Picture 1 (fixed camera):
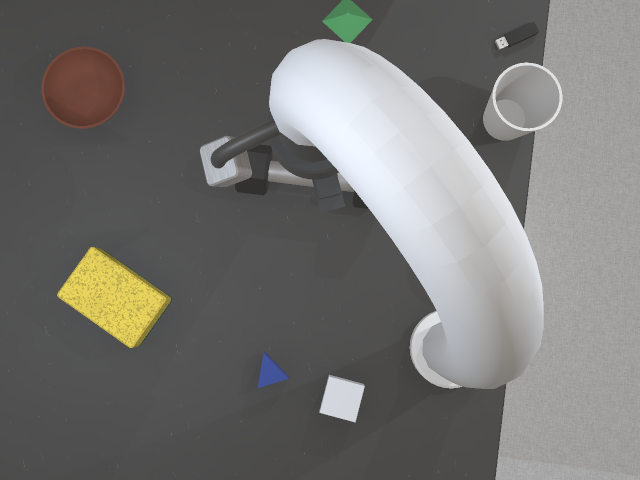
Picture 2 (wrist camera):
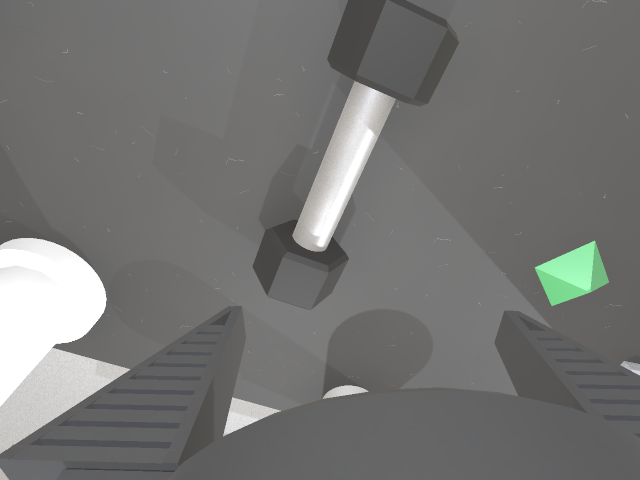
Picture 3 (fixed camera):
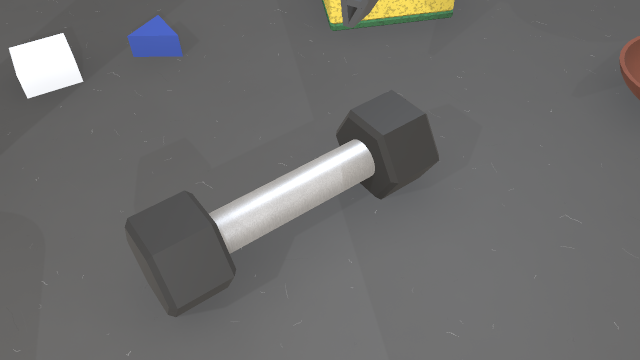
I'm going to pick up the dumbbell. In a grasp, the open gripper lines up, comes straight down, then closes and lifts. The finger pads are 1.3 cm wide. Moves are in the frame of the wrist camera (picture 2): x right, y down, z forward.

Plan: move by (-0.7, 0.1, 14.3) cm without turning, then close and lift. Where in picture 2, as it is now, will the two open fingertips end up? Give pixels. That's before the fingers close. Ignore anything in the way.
(276, 277) and (386, 278)

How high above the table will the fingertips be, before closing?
2.5 cm

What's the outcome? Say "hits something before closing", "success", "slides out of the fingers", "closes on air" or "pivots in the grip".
hits something before closing
